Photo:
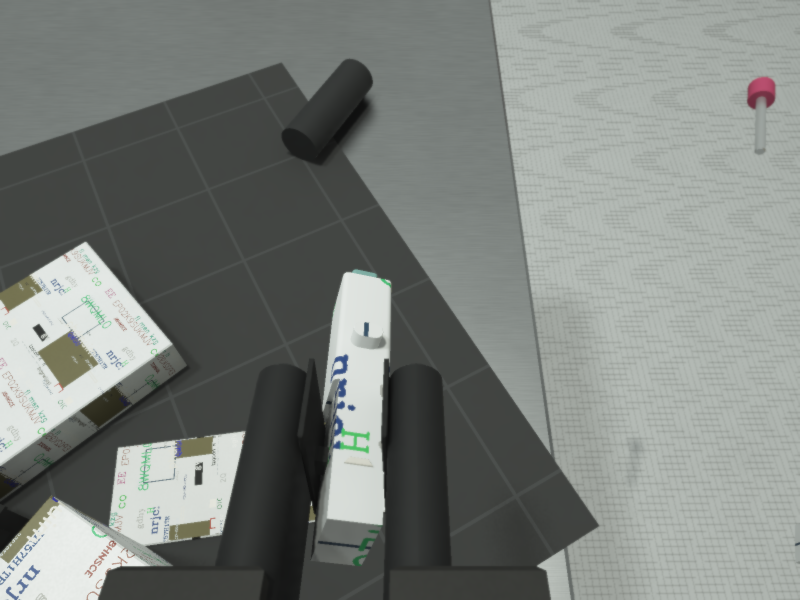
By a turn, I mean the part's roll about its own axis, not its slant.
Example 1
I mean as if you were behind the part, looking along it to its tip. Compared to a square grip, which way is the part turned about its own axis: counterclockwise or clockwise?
clockwise
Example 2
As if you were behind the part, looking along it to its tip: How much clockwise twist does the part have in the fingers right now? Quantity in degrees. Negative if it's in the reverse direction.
16
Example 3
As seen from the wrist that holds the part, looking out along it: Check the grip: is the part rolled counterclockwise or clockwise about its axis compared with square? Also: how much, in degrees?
clockwise, 16°
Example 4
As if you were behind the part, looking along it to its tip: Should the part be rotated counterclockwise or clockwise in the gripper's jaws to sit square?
counterclockwise
